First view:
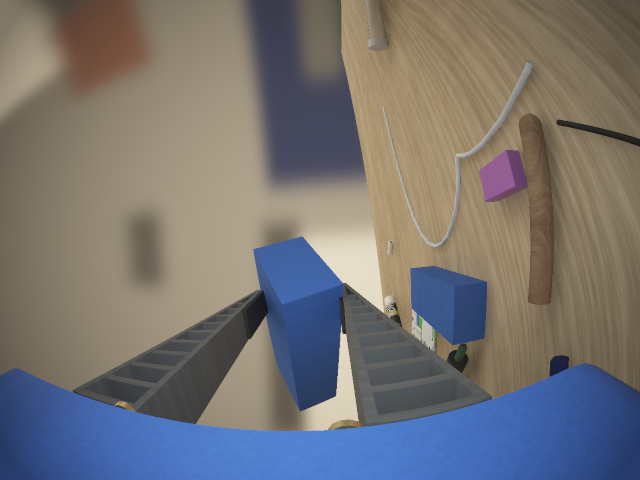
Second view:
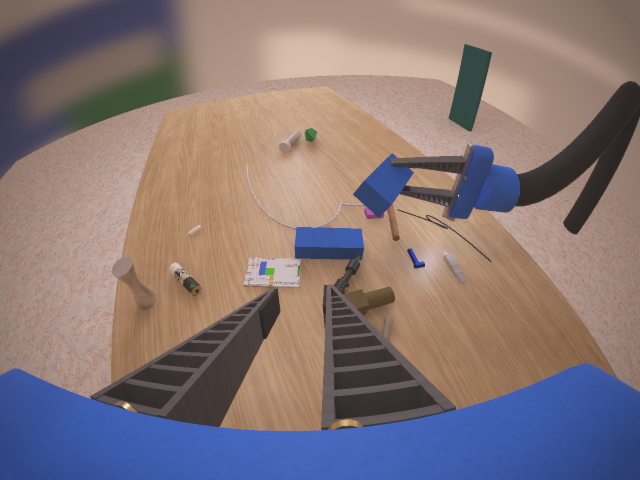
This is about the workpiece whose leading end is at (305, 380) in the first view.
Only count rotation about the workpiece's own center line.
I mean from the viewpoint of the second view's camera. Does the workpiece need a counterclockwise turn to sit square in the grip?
yes
